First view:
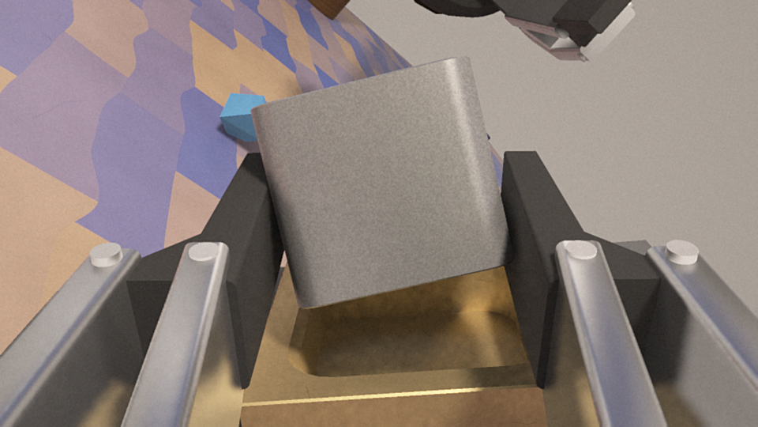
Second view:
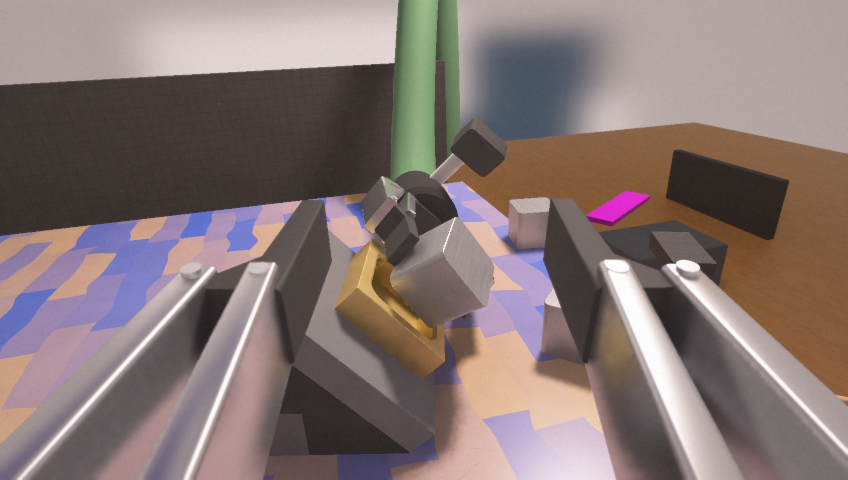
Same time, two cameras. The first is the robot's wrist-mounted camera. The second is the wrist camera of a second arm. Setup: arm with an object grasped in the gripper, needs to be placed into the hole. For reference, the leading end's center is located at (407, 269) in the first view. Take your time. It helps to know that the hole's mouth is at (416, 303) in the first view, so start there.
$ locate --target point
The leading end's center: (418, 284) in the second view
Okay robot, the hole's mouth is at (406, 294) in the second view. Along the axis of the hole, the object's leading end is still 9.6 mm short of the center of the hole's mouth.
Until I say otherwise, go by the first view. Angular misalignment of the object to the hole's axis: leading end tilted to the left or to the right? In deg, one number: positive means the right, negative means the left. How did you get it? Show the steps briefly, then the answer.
Leading end at (407, 269)
30 mm back along its center line: (375, 132)
If it were straight, that would be at (396, 133)
The difference has a component of 21.5 px to the left
At about 4.9 px/mm, that's 21.5 / 4.9 = 4.4 mm
Its rear end leans asin(4.4 / 30) = 8° that way, so its leading end points to the right
Answer: 8
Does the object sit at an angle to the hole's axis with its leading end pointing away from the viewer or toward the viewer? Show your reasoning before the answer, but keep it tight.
If it were straight, the object would be seen about 64° from end-on
It's seen about 81° from end-on
Its rear end leans 81 - 64 = 17° away from the viewer, so its leading end points toward the viewer
Answer: Toward
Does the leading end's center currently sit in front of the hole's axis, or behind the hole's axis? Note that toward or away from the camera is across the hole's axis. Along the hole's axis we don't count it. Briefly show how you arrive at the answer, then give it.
The first view: leading end at (407, 269), hole at (416, 303)
The second view: leading end at (418, 284), hole at (406, 294)
Let g be the gap along the axis, d the offset away from the first view's camera, and s the offset to the right in the first view
s ≈ -1.3 mm
In the first view it looks 7.2 mm out along the axis: 0.88 g + 0.47 d = 7.2
In the second view it looks 9.9 mm out along the axis: 0.92 g - 0.37 d - 0.14 s = 9.9
Solving: g = 9.5 mm, d = -2.5 mm
Answer: In front
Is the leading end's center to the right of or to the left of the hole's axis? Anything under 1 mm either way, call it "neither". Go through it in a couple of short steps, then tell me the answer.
Leading end at (407, 269), hole at (416, 303)
Gap along the axis ≈ 9.6 mm
Pushed straight in, it lands at (410, 309)
Its miss has a component of 5.8 px to the left
Scale that way ≈ 4.55 px/mm
Offset = 5.8 / 4.55 = 1.3 mm
Answer: Left
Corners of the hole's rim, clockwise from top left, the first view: (317, 264), (509, 250), (550, 356), (291, 373)
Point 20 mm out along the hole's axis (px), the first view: (409, 219)
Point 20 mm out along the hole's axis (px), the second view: (429, 274)
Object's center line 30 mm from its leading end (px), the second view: (458, 265)
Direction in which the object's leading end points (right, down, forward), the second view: [-0.77, 0.40, 0.49]
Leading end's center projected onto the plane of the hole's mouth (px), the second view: (408, 293)
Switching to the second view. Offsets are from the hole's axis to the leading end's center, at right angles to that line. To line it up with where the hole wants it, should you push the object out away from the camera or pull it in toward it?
Pull in
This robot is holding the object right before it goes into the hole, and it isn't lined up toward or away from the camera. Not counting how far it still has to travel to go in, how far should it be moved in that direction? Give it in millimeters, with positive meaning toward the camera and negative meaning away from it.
+2.9 mm
